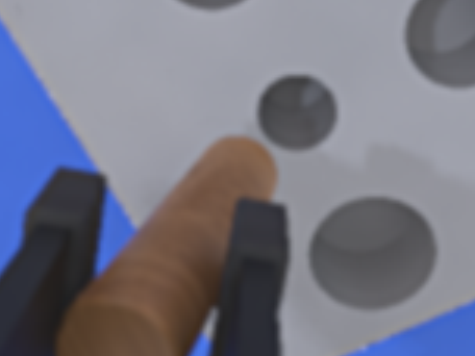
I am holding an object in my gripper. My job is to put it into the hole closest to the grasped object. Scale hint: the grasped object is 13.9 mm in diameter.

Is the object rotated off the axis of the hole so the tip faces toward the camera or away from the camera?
Away
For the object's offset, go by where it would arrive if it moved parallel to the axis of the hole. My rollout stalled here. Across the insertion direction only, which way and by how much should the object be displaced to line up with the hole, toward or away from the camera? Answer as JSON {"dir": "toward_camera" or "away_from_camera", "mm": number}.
{"dir": "toward_camera", "mm": 4.8}
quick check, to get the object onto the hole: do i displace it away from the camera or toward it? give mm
toward the camera, 4.8 mm
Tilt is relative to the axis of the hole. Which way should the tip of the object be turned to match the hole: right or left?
Left
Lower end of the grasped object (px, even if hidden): (238, 173)
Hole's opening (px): (297, 113)
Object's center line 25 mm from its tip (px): (203, 226)
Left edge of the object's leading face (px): (203, 170)
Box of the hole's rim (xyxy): [256, 74, 337, 151]
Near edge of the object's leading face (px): (239, 138)
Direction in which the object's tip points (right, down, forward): [0.16, -0.32, 0.94]
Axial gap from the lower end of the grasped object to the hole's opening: 18.5 mm
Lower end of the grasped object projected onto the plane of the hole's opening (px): (242, 136)
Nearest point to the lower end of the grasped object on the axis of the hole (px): (299, 148)
